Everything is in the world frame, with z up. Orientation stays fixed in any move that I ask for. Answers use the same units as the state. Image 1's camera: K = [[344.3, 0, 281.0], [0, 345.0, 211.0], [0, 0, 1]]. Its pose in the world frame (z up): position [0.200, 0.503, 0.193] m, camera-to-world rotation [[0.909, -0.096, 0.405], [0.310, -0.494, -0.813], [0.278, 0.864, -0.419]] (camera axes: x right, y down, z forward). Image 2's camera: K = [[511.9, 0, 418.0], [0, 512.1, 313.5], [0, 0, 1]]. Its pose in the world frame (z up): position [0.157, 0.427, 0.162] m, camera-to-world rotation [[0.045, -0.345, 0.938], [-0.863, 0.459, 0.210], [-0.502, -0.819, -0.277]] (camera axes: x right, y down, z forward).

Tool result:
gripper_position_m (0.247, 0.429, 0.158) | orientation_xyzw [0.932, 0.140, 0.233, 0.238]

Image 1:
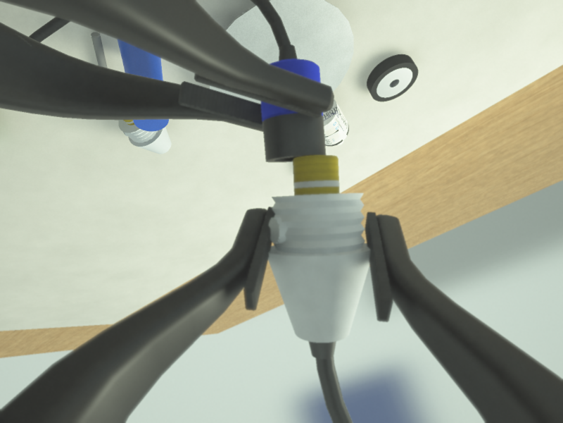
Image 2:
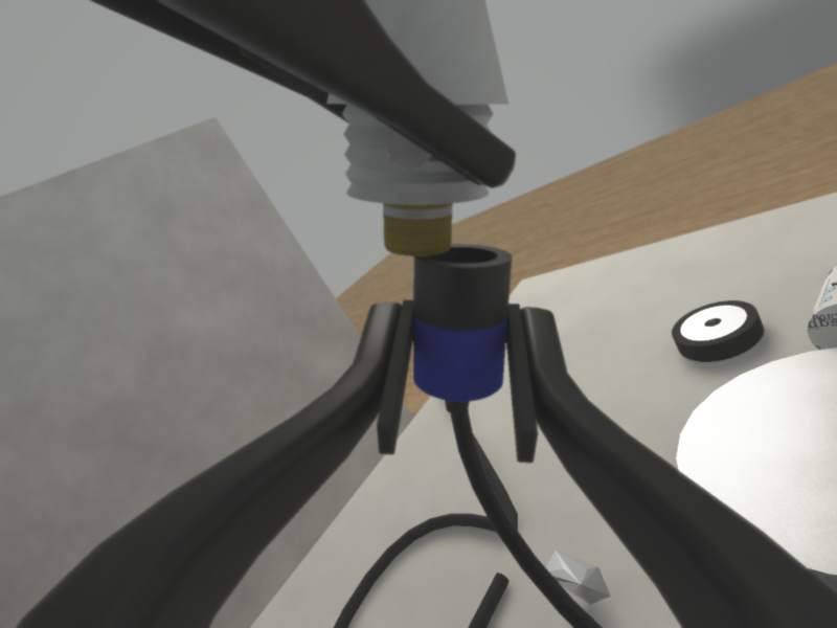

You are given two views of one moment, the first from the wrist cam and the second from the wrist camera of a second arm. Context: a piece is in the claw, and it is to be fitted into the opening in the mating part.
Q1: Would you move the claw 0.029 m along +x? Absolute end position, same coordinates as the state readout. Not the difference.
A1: (0.276, 0.429, 0.158)
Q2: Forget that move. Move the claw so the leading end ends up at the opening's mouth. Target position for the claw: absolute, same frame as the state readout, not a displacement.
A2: (0.245, 0.423, 0.153)
